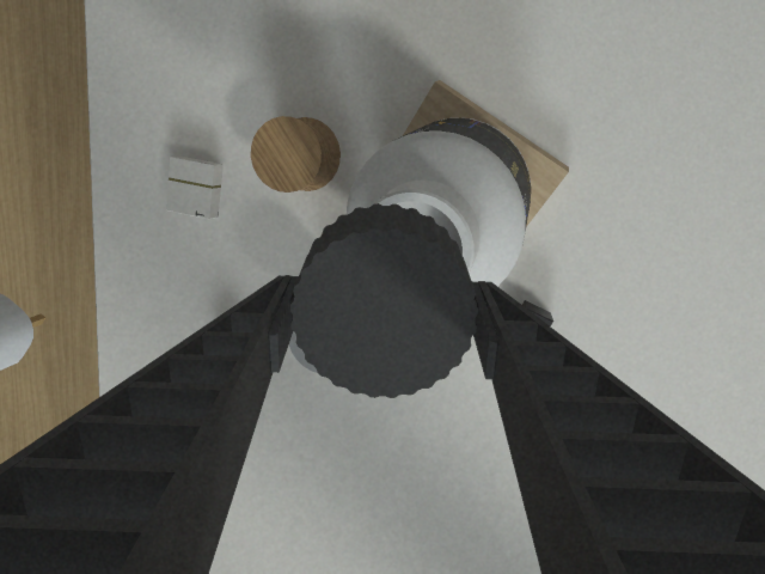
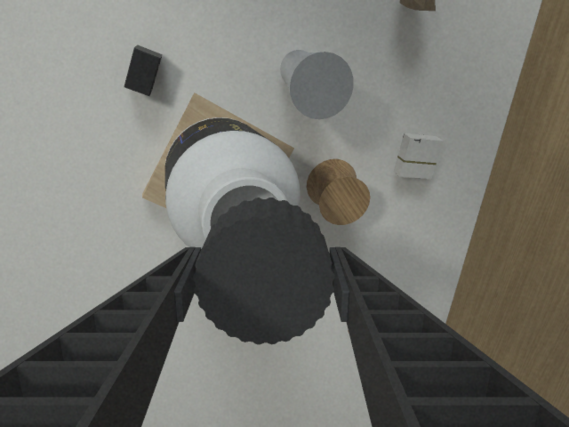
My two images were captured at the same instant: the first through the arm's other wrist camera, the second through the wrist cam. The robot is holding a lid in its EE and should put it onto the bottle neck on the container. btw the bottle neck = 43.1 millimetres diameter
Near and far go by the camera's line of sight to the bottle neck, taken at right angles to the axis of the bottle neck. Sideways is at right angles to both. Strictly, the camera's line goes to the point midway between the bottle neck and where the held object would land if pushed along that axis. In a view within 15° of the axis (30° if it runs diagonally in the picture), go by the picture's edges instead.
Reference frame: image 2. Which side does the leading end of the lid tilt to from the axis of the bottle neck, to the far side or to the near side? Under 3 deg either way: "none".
Far side
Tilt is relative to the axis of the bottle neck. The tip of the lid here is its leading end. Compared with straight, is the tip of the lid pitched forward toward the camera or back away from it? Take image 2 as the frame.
The tip is pitched back away from the camera.
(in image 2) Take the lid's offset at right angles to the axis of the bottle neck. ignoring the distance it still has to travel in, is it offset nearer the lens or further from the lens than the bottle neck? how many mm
further from the lens, 1 mm
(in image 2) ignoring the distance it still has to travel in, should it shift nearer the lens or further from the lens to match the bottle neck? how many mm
nearer the lens, 1 mm
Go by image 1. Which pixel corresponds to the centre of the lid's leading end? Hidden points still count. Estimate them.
(384, 283)
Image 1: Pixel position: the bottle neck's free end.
(412, 250)
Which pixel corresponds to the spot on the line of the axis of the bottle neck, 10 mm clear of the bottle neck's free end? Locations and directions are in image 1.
(406, 258)
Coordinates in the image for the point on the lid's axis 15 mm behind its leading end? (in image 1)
(384, 304)
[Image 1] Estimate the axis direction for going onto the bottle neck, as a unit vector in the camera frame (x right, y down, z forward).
[0.28, -0.35, 0.89]
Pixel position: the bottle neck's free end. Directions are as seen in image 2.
(247, 221)
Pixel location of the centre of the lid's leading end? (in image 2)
(265, 256)
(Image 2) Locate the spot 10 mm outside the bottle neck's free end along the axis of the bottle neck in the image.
(251, 228)
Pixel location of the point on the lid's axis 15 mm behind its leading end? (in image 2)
(264, 272)
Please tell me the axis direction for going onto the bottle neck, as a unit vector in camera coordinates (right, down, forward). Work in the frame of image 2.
[-0.25, -0.32, 0.91]
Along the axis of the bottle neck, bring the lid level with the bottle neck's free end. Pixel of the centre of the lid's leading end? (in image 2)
(247, 223)
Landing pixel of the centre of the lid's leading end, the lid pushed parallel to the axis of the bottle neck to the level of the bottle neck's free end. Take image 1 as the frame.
(412, 247)
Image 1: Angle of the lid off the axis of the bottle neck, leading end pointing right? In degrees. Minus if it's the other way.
-14
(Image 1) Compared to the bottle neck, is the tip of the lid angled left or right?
Left.
